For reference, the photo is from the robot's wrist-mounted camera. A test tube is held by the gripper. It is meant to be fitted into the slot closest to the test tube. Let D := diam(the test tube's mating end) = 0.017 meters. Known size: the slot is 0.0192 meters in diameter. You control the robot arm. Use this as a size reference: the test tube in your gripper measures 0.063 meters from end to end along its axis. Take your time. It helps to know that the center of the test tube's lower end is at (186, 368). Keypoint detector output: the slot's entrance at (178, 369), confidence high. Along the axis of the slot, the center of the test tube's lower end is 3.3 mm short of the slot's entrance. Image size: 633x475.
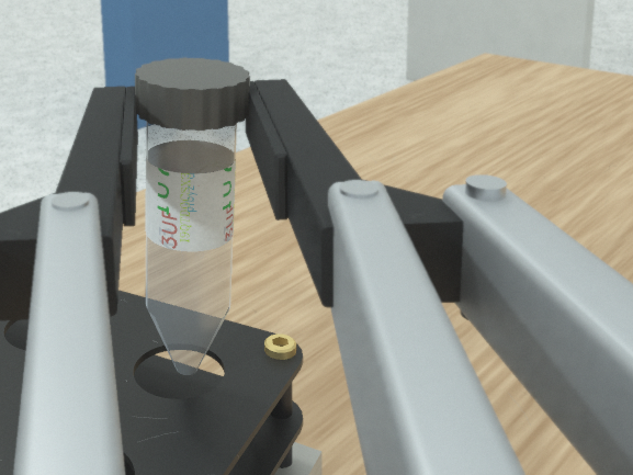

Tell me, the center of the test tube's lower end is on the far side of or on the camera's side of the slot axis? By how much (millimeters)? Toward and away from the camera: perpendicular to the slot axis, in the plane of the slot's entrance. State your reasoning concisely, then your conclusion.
Bottom at (186, 368), slot at (178, 369)
Gap along the axis ≈ 3.3 mm
Pushed straight in, it lands at (187, 383)
Its miss has a component of 13.5 px towards the camera
Scale that way ≈ 2.96 px/mm
Offset = 13.5 / 2.96 = 4.6 mm
=> Camera's side, 4.6 mm
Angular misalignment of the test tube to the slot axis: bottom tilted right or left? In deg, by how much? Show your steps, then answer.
Bottom at (186, 368)
50 mm back along its center line: (191, 137)
If it were straight, that would be at (177, 136)
The difference has a component of 13.3 px right
At about 5.3 px/mm, that's 13.3 / 5.3 = 2.5 mm
Its upper end leans asin(2.5 / 50) = 3° that way, so its bottom points left
=> Left, 3°
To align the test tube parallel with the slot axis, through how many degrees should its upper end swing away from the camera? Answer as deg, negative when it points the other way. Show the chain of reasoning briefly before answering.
If it were straight, the test tube would be seen about 56° from end-on
It's seen about 55° from end-on
Its upper end leans 56 - 55 = 1° towards the camera, so its bottom points away from the camera
=> 1
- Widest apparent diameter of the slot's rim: 91 px
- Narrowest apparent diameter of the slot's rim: 55 px
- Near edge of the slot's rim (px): (179, 399)
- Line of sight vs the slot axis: 55°
